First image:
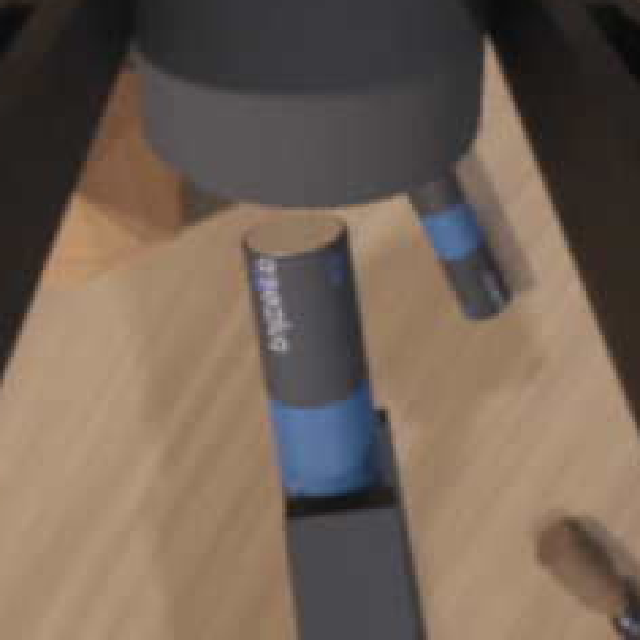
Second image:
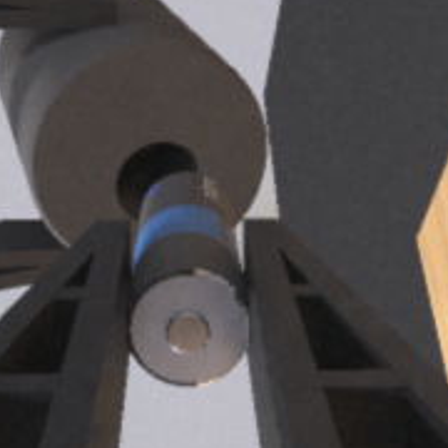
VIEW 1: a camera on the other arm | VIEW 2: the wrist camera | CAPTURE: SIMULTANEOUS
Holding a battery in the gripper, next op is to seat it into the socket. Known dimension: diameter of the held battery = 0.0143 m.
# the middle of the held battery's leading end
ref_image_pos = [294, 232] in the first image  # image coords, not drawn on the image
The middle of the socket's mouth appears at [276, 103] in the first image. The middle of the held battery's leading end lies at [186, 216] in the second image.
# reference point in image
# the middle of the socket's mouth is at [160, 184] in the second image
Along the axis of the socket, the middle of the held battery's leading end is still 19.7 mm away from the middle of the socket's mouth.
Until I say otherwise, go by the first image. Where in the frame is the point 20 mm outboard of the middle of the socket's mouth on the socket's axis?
[278, 233]
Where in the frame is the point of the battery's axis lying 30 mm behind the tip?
[326, 438]
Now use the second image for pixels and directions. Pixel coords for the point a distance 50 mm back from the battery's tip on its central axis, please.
[187, 330]
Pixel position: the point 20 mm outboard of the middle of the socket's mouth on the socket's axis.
[188, 229]
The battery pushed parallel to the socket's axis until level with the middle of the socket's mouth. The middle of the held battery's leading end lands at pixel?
[158, 172]
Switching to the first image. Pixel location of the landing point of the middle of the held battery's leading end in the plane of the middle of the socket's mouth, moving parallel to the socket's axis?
[293, 104]
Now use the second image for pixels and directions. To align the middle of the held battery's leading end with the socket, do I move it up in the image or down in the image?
Down
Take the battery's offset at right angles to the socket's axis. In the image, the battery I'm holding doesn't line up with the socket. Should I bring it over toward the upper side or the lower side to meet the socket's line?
lower
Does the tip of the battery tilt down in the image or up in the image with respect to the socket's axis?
Down
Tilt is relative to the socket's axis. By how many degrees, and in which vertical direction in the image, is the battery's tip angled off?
8° down
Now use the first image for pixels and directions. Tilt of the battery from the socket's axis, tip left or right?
Left
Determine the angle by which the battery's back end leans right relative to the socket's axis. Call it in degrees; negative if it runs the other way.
8
